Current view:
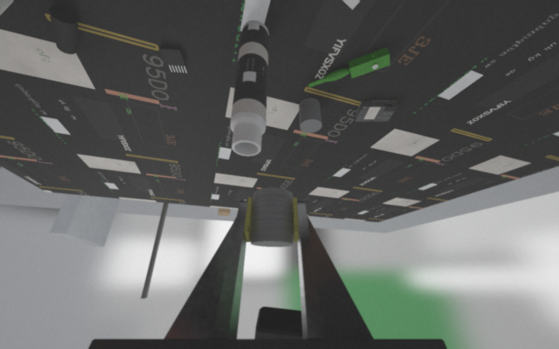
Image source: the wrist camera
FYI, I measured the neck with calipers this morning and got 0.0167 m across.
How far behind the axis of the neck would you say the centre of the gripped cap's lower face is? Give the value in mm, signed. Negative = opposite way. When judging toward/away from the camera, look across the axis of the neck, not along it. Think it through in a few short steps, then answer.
Leading end at (273, 194), neck at (246, 148)
Gap along the axis ≈ 21.9 mm
Pushed straight on, it lands at (273, 161)
Its miss has a component of 11.4 px away from the viewer
Scale that way ≈ 0.85 px/mm
Offset = 11.4 / 0.85 = 13.4 mm
Final answer: 13.4
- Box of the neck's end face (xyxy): [231, 140, 261, 156]
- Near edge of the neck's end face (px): (245, 140)
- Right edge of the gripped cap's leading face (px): (292, 195)
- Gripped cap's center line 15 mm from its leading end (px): (272, 219)
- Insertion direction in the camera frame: [0.00, -0.90, 0.43]
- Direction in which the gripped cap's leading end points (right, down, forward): [0.01, -0.90, 0.43]
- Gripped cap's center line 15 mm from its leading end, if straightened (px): (272, 219)
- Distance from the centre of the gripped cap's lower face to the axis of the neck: 21.3 mm
